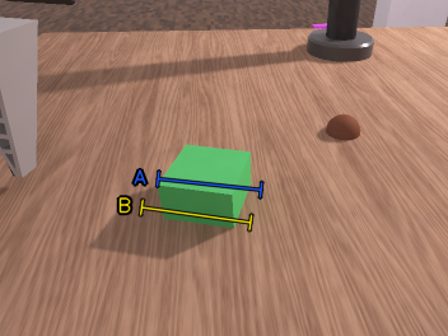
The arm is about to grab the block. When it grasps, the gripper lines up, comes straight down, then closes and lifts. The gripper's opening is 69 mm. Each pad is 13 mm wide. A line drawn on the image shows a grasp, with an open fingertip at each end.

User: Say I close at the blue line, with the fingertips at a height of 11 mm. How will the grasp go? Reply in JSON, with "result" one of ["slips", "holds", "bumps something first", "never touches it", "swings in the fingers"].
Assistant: {"result": "holds"}
